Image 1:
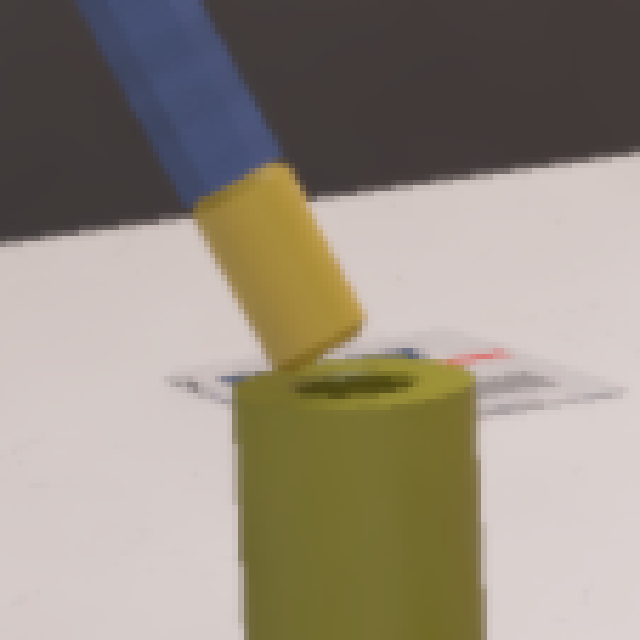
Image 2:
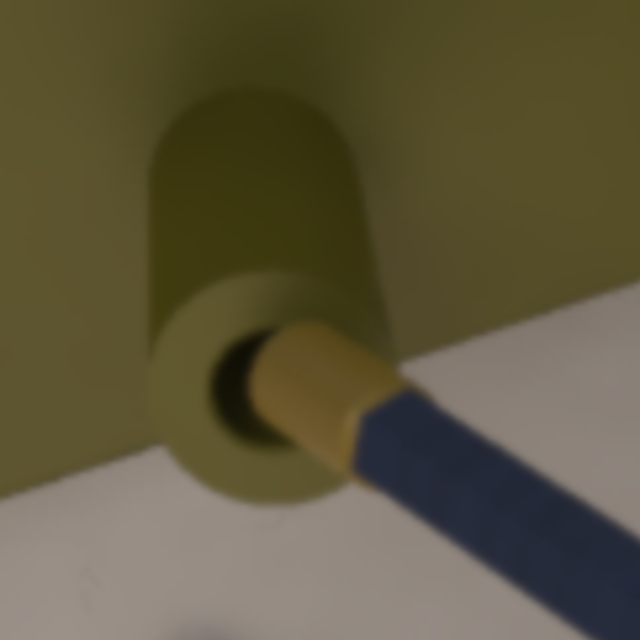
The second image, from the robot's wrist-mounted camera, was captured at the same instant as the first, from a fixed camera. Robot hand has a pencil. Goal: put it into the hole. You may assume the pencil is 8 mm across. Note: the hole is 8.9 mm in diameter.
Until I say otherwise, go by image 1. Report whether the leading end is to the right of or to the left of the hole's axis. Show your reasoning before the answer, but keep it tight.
Leading end at [325, 353], hole at [354, 383]
Gap along the axis ≈ 2.8 mm
Pushed straight in, it lands at [327, 390]
Its miss has a component of 26.9 px to the left
Scale that way ≈ 13.62 px/mm
Offset = 26.9 / 13.62 = 2.0 mm
Answer: left

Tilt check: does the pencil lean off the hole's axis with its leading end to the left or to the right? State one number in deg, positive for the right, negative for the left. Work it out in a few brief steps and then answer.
Leading end at [325, 353]
20 mm back along its center line: [198, 115]
If it were straight, that would be at [313, 86]
The difference has a component of 116.7 px to the left
At about 13.68 px/mm, that's 116.7 / 13.68 = 8.5 mm
Its back end leans asin(8.5 / 20) = 25° that way, so its leading end points to the right
Answer: 25

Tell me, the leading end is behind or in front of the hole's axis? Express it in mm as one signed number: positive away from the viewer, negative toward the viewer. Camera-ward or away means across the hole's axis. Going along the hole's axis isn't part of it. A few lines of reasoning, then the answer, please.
Image 1: leading end at [325, 353], hole at [354, 383]
Image 2: leading end at [294, 371], hole at [274, 391]
Let g be the gap along the axis, d the offset away from image 1's camera, and s the offset to the right in image 1
s ≈ -2.0 mm
In image 1 it looks 2.3 mm out along the axis: 0.98 g + 0.2 d = 2.3
In image 2 it looks -1.3 mm out along the axis: 0.36 g + 0.91 d + 0.19 s = -1.3
Solving: g = 2.8 mm, d = -2.1 mm
Answer: -2.1

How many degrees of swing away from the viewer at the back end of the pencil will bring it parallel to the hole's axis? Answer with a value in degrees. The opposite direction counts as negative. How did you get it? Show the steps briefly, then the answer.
If it were straight, the pencil would be seen about 78° from end-on
It's seen about 88° from end-on
Its back end leans 88 - 78 = 10° away from the viewer, so its leading end points toward the viewer
Answer: -10
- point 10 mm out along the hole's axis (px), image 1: [348, 250]
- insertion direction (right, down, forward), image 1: [0.04, 1.00, 0.07]
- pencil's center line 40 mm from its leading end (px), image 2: [613, 587]
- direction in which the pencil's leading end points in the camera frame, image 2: [-0.58, -0.45, 0.68]
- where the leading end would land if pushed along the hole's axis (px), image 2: [292, 357]
